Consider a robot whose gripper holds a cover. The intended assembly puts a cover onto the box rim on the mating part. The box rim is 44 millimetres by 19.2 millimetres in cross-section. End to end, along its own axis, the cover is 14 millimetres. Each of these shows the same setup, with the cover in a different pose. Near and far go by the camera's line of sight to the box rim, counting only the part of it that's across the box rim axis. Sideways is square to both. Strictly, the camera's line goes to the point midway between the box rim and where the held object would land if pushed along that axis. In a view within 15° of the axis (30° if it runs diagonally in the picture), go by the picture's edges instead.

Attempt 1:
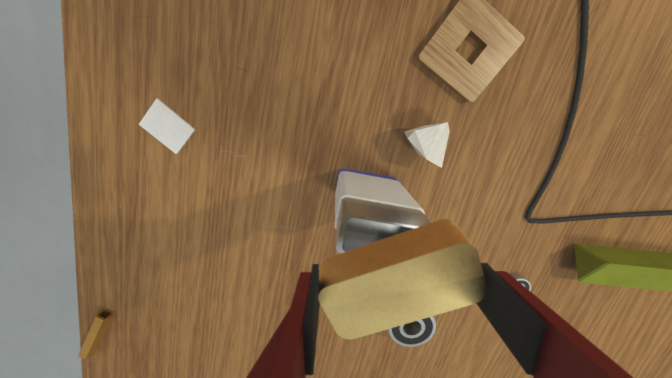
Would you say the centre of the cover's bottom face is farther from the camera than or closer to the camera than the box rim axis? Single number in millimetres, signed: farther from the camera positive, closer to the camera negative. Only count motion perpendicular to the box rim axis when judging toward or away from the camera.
-5.4

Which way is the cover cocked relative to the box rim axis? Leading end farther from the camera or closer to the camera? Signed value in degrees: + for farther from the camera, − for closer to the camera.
-6

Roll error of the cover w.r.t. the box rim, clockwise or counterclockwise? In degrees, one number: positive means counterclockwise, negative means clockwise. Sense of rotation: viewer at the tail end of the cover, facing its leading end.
33
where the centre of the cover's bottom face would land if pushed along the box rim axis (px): [381, 232]
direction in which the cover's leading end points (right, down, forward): [0.00, -0.38, 0.93]
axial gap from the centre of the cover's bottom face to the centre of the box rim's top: 26.4 mm

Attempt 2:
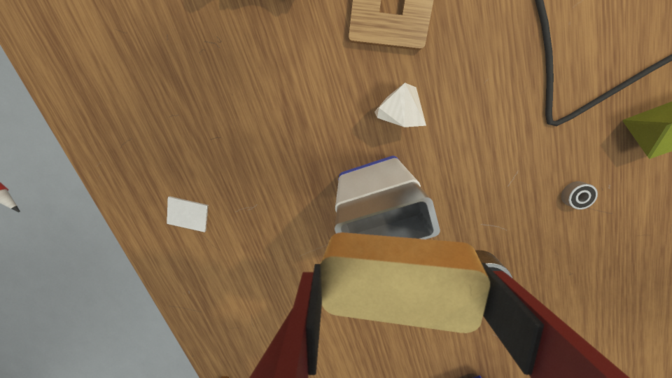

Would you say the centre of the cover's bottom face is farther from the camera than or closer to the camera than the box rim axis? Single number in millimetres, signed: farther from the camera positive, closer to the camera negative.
0.2

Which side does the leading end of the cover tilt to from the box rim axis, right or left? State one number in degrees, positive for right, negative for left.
9

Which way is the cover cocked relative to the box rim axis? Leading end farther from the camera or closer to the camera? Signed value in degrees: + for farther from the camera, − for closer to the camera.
-2

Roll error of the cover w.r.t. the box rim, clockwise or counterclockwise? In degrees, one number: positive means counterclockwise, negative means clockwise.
-19
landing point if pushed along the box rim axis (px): [386, 230]
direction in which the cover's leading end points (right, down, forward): [0.19, -0.37, 0.91]
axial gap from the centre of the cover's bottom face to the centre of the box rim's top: 27.5 mm

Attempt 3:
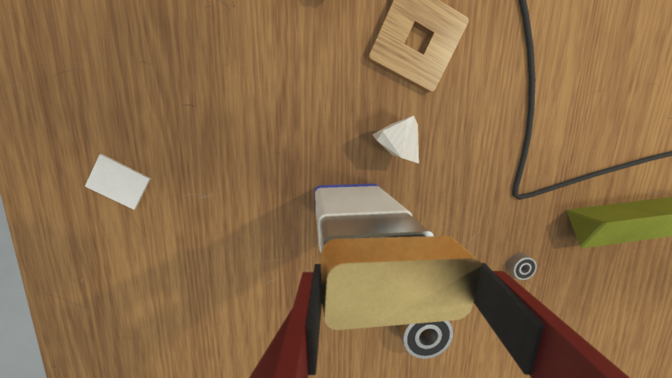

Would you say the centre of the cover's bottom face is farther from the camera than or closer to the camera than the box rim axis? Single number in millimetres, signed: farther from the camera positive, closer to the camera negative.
-2.4

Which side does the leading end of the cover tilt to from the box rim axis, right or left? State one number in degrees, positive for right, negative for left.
0

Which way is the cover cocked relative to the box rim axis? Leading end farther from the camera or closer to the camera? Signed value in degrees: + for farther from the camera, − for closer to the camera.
-7

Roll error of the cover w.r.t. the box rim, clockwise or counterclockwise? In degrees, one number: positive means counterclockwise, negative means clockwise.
-4
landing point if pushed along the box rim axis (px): [379, 250]
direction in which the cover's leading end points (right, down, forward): [-0.16, -0.32, 0.93]
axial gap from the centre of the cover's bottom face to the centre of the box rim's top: 13.1 mm

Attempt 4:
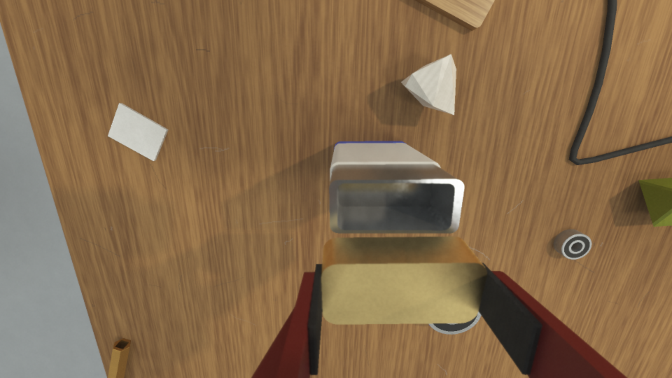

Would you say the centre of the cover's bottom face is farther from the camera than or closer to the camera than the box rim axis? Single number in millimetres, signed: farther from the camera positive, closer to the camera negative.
18.7

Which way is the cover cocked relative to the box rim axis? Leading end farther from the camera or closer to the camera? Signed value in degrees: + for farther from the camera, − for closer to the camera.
-5

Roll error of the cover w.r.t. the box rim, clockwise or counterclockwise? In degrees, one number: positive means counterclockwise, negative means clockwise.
0
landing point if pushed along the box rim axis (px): [391, 260]
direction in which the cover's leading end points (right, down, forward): [0.00, -0.38, 0.93]
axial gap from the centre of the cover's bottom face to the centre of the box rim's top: 3.0 mm

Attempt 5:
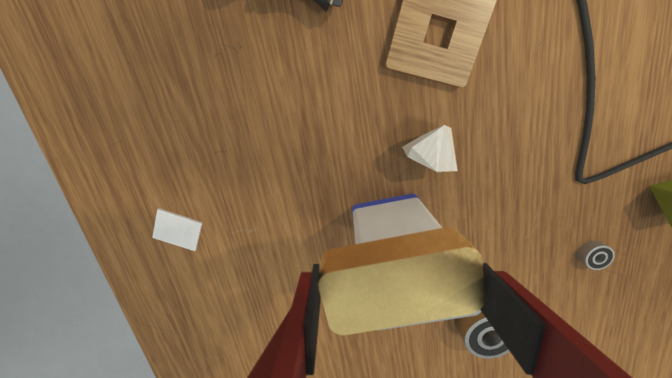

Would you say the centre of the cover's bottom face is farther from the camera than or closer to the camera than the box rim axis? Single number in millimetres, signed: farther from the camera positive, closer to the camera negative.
-23.2

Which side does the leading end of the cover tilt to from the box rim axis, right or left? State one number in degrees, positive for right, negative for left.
-1

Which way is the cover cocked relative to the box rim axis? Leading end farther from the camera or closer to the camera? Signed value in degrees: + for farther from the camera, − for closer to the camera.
1

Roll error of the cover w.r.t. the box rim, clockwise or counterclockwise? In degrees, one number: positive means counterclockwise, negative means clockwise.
0
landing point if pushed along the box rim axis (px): [390, 259]
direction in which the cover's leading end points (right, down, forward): [0.01, -0.28, 0.96]
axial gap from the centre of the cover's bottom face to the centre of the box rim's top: 5.2 mm

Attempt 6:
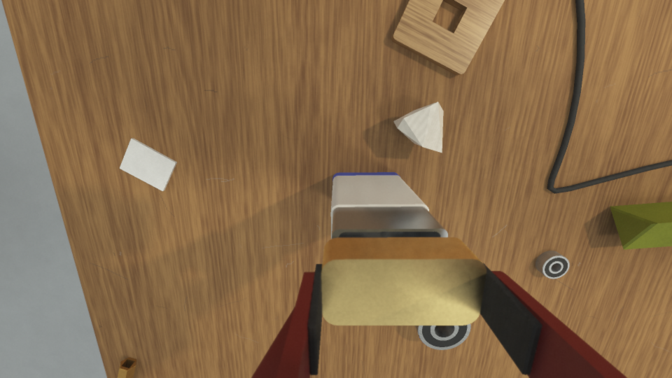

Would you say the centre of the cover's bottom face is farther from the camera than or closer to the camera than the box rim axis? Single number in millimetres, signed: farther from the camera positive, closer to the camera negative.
-0.3

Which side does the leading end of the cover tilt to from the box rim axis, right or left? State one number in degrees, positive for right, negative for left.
0

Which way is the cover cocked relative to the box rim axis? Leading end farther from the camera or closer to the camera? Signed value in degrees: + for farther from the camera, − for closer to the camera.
0

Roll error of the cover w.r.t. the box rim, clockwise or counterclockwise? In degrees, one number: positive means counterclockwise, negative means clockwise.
0
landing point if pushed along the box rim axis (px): [387, 251]
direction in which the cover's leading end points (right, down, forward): [0.01, -0.28, 0.96]
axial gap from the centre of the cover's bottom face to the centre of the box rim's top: 10.8 mm

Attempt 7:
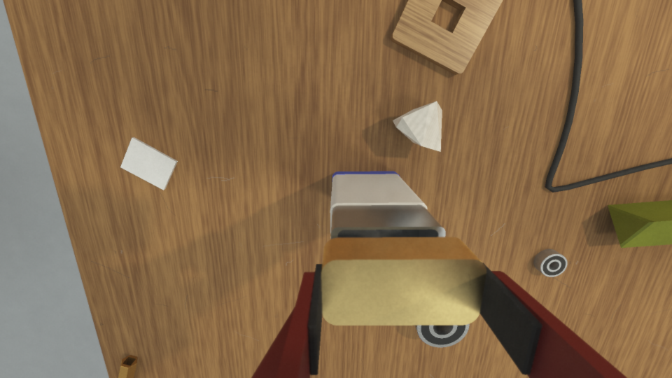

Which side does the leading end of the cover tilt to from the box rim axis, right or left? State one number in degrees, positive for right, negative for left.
0

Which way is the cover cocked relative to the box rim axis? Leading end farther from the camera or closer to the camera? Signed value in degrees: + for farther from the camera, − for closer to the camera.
0

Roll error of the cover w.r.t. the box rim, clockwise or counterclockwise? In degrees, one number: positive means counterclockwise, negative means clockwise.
0
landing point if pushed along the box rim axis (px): [386, 249]
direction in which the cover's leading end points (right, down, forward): [0.01, -0.29, 0.96]
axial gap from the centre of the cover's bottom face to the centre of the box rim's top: 12.3 mm

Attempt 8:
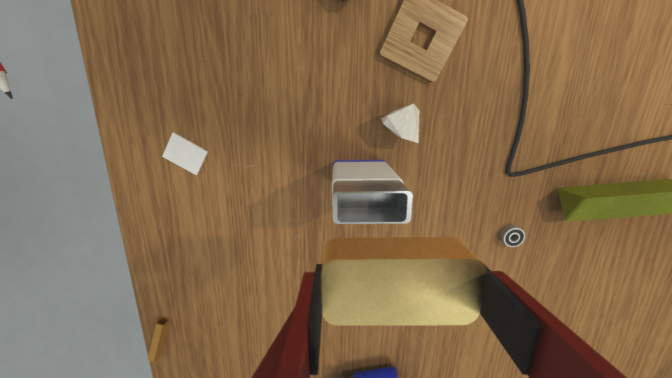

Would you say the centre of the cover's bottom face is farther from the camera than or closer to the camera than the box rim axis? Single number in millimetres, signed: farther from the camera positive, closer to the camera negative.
0.0

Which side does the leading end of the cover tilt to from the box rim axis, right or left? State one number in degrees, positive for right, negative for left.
0

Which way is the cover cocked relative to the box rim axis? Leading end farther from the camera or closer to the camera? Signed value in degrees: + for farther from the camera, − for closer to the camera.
0

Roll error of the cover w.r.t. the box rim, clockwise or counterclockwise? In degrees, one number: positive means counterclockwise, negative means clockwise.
0
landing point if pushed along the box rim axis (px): [372, 207]
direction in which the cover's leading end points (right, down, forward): [0.01, -0.28, 0.96]
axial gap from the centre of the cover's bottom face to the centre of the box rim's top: 59.4 mm
